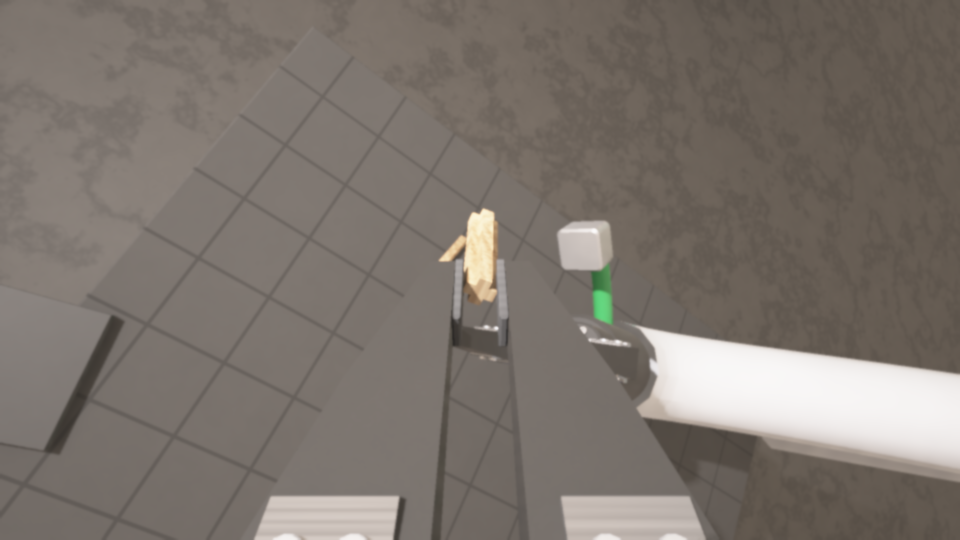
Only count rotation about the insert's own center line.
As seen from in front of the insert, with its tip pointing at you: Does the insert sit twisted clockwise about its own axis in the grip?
No
